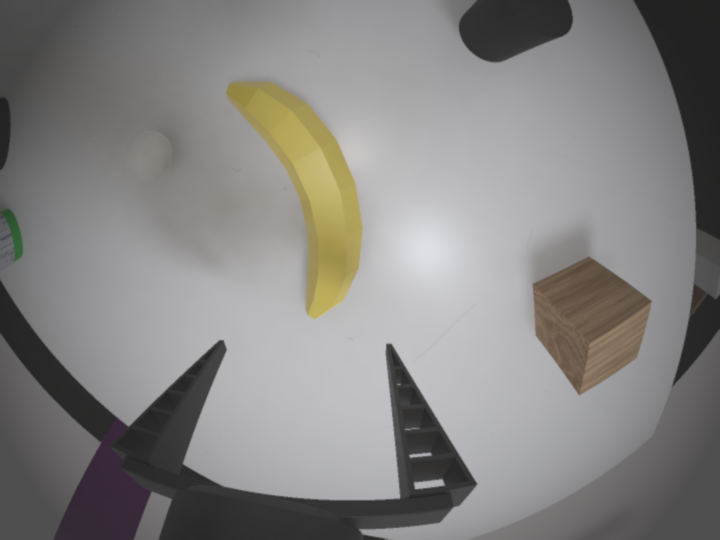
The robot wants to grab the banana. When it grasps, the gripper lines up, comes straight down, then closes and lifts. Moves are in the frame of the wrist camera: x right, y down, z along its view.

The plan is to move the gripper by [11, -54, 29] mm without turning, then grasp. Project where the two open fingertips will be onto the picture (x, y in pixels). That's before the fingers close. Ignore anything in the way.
[259, 248] and [399, 246]

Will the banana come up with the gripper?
Yes

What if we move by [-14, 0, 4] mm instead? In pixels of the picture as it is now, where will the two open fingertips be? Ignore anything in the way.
[207, 341] and [358, 347]

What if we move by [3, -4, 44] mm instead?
[257, 324] and [385, 325]

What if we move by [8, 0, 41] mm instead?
[262, 331] and [392, 331]

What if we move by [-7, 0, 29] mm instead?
[234, 333] and [369, 335]

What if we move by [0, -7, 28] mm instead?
[244, 324] and [381, 325]

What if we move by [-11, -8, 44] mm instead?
[238, 317] and [363, 319]
